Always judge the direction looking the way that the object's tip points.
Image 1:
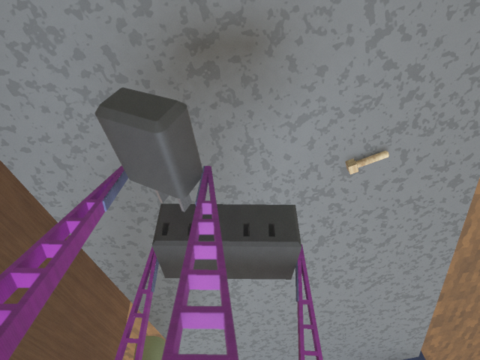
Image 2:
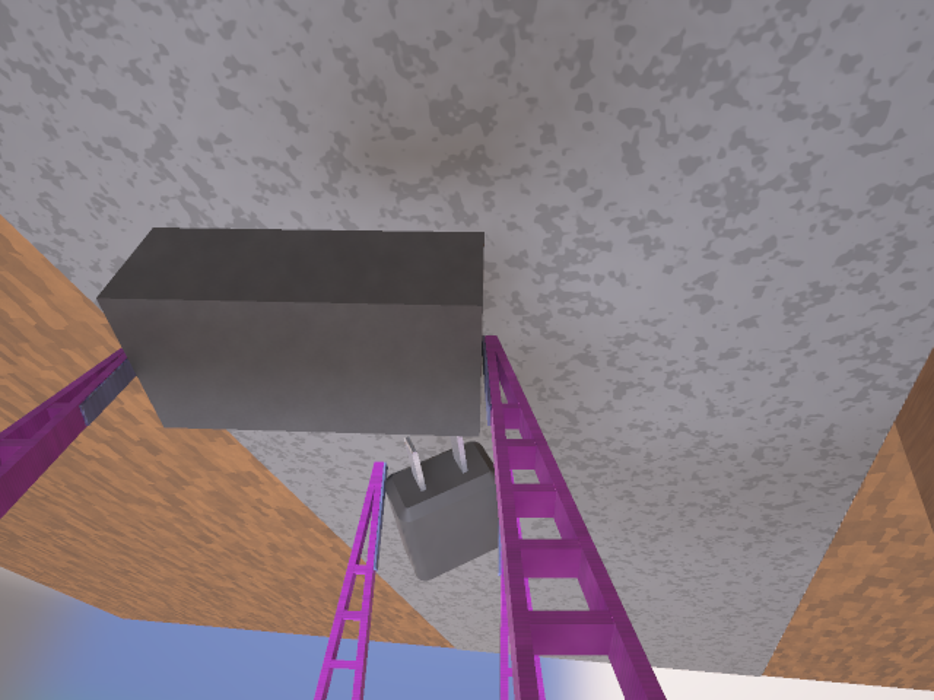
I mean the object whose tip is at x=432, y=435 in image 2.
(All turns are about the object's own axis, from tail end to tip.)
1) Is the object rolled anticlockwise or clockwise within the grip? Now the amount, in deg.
clockwise, 27 deg
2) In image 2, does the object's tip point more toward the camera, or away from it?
toward
